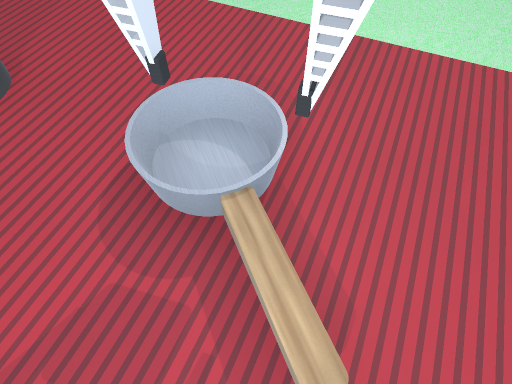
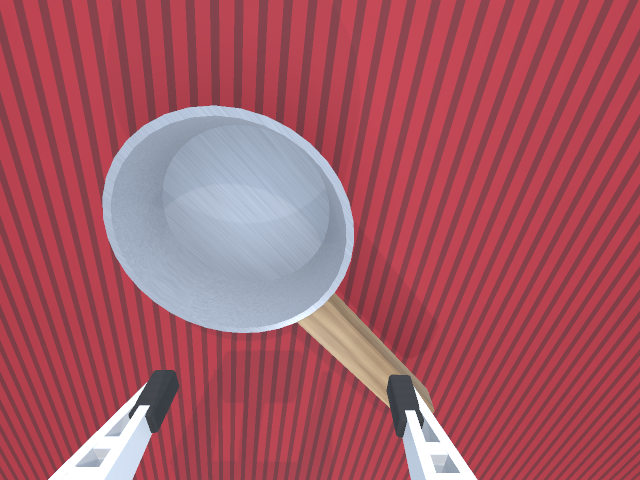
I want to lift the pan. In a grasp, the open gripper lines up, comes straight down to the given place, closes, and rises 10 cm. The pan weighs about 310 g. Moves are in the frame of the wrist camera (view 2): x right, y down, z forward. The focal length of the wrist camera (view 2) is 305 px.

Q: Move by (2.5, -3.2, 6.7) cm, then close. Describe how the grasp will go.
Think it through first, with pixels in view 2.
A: Open fingertips: (280, 264) and (405, 267)
Their height above the table: 1.8 cm
Way in: clear.
The fingers overlap it by 2.0 cm from their tips.
Width at the pads: 0.9 cm
Once gripped, the pads press on it about 30° from head-on.
Weight: about 310 g
Center of mass: (258, 235), 4.1 cm horizontally from the middle of where it's gripped
That's more twist than the pads can resist.
Answer: It swings in the fingers, since they grip too far from its center of mass.

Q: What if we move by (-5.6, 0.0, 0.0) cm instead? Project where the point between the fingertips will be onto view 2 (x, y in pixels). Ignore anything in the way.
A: (114, 380)

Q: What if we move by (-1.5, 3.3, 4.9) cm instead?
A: (264, 401)
